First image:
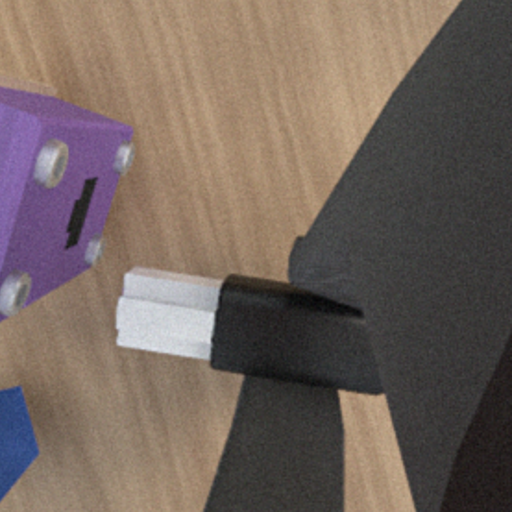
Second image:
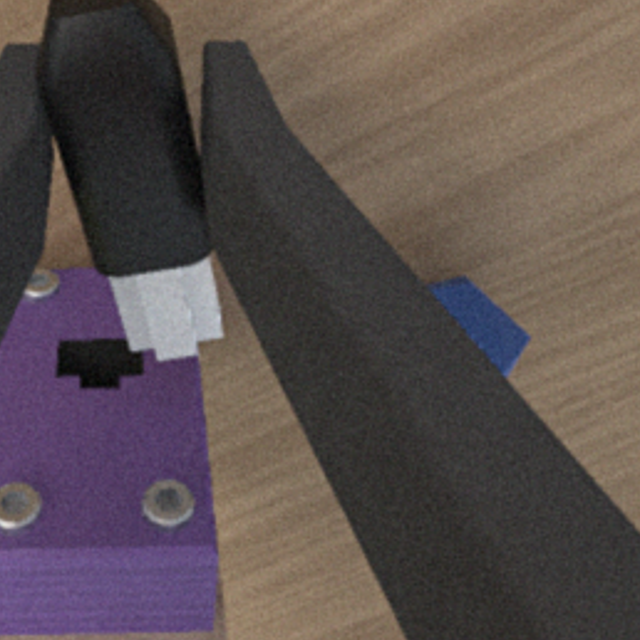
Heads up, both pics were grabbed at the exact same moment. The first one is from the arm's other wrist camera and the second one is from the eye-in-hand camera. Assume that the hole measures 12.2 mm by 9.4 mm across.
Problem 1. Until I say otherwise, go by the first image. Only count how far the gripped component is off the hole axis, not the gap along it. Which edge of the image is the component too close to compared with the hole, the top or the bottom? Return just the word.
bottom
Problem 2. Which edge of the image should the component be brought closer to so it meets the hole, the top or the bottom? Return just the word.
top
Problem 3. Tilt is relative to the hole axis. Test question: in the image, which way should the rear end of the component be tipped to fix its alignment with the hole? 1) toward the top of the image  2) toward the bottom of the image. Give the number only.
2
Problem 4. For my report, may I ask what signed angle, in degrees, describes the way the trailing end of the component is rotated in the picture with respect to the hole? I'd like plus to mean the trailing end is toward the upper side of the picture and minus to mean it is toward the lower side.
+10.6°
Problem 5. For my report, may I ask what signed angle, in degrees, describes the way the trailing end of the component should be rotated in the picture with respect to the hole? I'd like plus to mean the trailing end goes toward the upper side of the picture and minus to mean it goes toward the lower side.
-10.6°
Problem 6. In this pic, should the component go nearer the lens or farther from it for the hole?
Farther
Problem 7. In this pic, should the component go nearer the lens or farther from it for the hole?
Farther
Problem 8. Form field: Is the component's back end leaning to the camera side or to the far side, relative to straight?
The back end leans 3.9° to the camera side.
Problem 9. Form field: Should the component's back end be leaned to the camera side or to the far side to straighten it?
The back end should be leaned 3.9° to the far side.
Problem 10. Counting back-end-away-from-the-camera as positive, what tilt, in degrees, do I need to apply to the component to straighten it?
3.9 degrees
